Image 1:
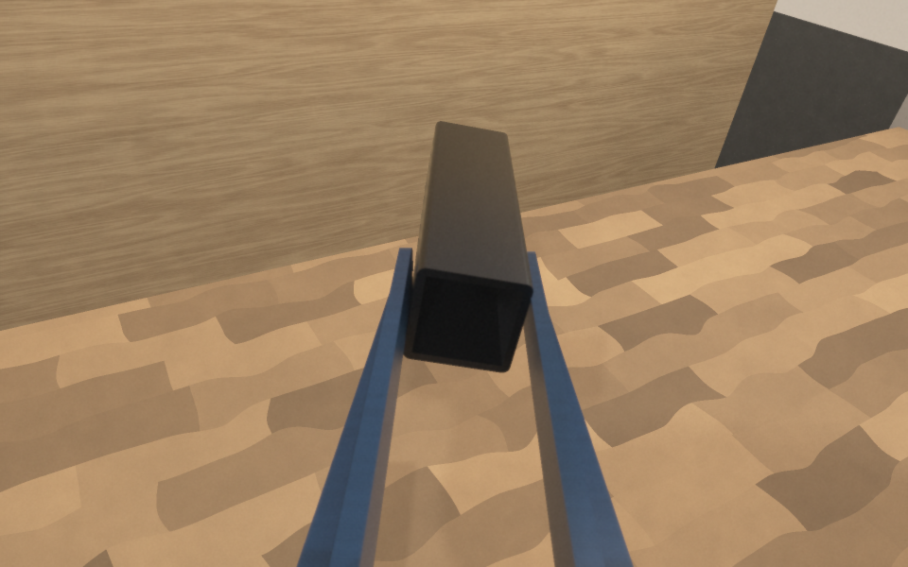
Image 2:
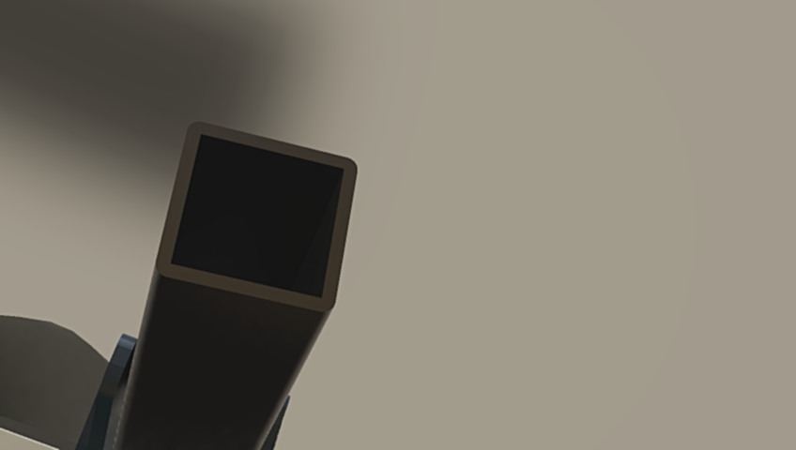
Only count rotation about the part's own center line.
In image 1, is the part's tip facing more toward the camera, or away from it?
Away
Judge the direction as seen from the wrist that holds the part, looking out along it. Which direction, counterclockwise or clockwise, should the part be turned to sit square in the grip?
Counterclockwise
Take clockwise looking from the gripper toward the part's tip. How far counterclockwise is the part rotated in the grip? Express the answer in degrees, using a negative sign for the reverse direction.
-9.0
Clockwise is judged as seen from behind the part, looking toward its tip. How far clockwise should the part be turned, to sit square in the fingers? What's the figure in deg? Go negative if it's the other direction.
-9.0
